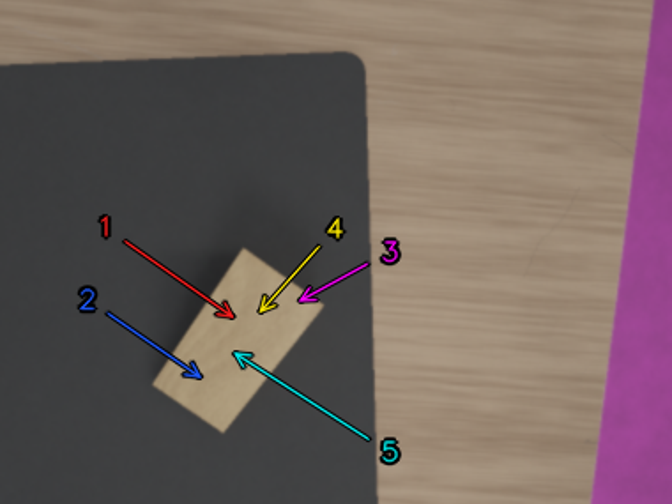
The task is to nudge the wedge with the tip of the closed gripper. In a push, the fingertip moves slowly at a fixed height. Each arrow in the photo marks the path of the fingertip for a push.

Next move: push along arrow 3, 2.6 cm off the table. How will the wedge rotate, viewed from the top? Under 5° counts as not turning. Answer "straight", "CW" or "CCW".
straight

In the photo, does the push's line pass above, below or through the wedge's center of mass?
Through it

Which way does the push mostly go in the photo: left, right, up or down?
left

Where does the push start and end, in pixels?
From [367, 263] to [300, 300]
